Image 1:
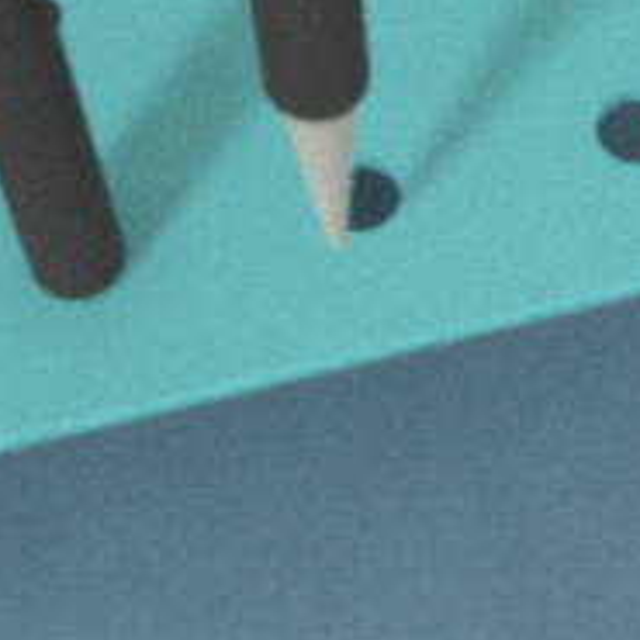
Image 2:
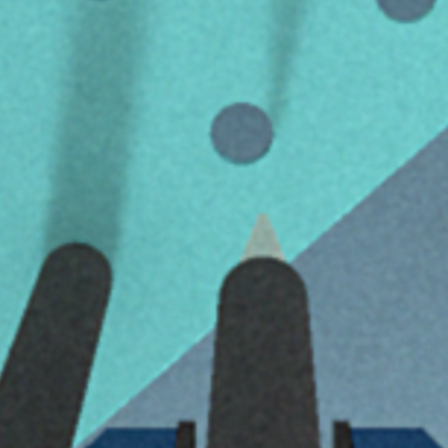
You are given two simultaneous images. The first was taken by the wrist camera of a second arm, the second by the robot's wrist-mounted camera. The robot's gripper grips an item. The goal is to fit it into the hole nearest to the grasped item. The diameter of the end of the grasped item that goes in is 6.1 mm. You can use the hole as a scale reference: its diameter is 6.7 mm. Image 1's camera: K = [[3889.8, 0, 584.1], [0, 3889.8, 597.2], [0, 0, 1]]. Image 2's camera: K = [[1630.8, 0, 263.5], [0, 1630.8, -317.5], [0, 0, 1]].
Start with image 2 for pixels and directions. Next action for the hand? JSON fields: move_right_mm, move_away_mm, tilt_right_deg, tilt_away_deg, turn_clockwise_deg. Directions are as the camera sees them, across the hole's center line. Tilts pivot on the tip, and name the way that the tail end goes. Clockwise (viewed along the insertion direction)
{"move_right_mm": -2.4, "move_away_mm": -6.9, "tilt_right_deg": 0, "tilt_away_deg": 3, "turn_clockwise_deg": 0}
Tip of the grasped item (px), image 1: (337, 243)
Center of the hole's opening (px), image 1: (359, 194)
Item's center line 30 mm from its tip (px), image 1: (312, 41)
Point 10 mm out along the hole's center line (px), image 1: (349, 136)
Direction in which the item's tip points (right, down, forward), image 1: [0.00, 0.39, 0.92]
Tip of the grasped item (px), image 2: (262, 219)
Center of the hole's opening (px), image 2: (241, 133)
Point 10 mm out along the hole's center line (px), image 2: (240, 161)
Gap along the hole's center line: 6 mm
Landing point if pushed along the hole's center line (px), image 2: (262, 200)
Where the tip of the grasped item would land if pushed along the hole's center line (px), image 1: (343, 277)
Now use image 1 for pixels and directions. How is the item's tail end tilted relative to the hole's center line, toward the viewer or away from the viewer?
Away
